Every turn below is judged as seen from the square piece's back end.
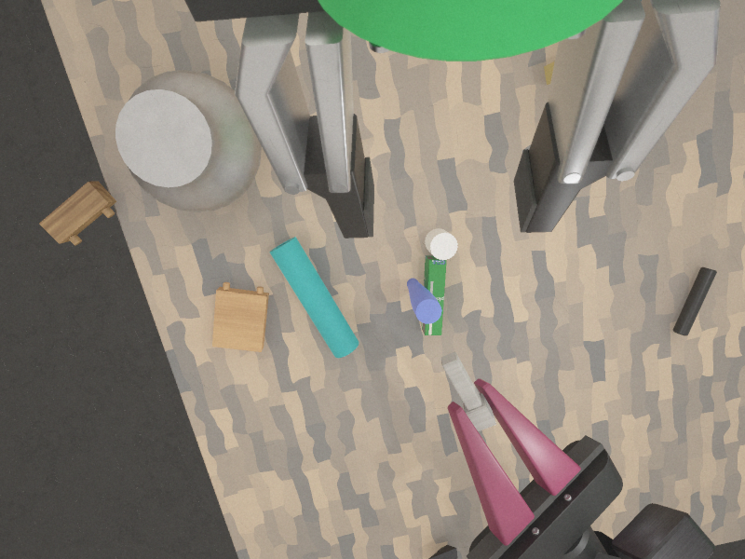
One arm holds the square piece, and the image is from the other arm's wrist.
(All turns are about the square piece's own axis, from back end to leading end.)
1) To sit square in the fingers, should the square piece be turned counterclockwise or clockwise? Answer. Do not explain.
Clockwise
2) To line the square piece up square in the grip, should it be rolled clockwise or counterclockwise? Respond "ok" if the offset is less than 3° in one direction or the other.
Clockwise
